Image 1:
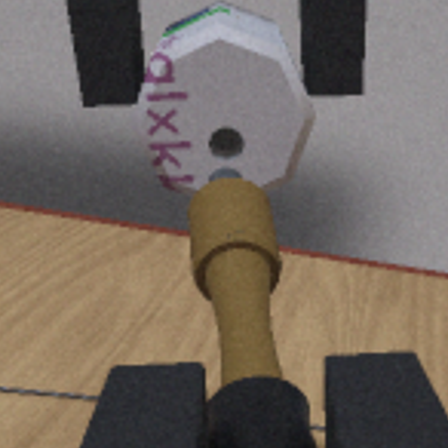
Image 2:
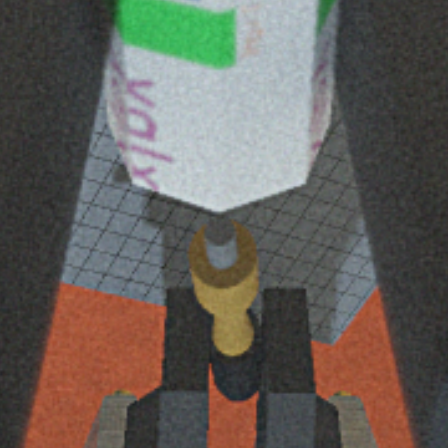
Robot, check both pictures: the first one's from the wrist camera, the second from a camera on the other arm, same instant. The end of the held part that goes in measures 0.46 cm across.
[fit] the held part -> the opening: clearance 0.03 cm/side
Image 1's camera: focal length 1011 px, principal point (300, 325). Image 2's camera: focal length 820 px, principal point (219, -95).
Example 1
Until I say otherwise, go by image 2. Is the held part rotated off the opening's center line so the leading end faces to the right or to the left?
left

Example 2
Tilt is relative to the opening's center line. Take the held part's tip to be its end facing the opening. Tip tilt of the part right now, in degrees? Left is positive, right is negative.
+3°

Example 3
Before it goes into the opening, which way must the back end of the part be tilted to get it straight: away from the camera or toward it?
The back end must be tilted 17° toward the camera.

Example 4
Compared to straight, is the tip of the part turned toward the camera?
Yes

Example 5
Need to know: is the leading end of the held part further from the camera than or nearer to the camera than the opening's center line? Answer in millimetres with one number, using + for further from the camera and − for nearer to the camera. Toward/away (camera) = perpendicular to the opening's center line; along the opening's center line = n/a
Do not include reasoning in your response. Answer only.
0

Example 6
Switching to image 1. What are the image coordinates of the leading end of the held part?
(225, 181)

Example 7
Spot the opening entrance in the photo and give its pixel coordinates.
(226, 144)

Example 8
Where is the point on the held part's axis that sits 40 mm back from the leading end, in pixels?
(252, 387)

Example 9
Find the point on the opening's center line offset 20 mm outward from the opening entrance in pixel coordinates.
(226, 176)

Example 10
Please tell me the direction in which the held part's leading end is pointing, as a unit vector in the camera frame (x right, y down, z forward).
[-0.13, -0.62, 0.77]

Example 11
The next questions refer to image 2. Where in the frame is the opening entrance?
(220, 114)

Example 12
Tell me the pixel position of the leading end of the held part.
(219, 231)

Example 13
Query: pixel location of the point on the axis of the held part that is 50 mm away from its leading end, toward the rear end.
(234, 342)

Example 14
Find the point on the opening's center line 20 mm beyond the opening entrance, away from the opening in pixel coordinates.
(220, 219)

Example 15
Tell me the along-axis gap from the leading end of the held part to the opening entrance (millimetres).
23 mm

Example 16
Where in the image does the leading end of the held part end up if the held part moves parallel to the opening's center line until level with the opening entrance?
(219, 114)

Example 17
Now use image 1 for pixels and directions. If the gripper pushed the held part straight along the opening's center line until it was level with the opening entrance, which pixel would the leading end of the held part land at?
(226, 145)

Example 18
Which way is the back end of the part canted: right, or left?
It's canted right.
